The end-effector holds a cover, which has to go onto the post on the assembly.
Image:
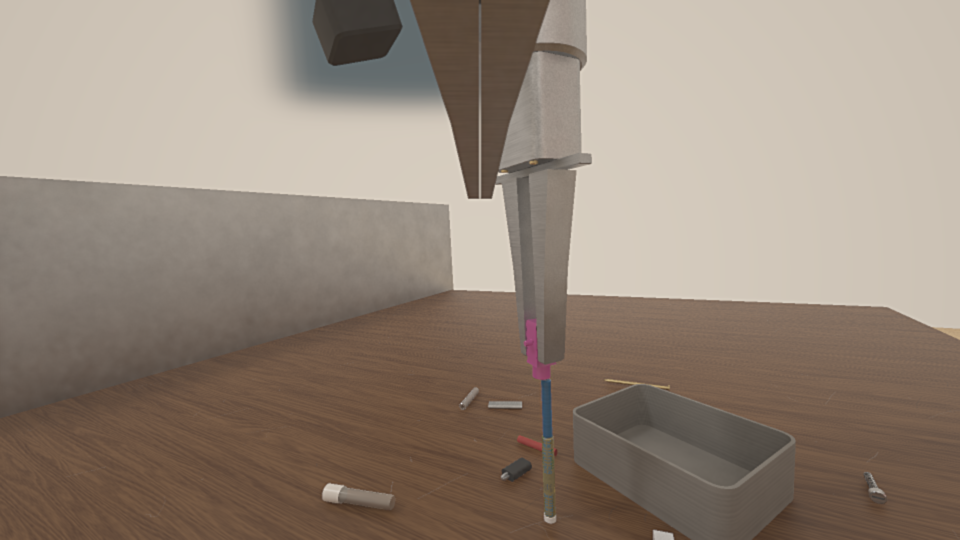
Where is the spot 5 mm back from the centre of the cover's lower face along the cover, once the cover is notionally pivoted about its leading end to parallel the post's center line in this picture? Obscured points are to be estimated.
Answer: (541, 369)
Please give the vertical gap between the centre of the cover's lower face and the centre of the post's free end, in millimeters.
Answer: 2.9 mm
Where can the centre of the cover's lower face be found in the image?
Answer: (541, 376)
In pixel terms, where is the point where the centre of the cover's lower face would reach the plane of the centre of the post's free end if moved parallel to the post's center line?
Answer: (541, 380)
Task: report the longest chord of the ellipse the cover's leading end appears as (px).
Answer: 18 px
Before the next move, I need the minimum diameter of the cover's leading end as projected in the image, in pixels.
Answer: 7 px
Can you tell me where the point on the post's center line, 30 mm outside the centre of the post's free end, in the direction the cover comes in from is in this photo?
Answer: (544, 337)
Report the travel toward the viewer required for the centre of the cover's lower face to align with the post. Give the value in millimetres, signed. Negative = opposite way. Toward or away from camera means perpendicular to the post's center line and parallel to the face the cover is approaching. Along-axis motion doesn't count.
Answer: -2.1
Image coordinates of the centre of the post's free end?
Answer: (545, 379)
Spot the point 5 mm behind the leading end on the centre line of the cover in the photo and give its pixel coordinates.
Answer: (541, 369)
